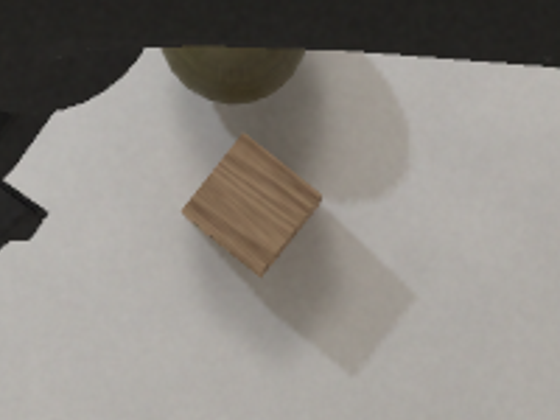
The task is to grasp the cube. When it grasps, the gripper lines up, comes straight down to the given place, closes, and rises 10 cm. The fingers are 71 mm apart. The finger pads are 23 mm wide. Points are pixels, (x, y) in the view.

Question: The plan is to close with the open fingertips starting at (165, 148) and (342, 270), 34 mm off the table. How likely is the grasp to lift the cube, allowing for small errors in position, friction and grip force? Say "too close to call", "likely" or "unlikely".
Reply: too close to call
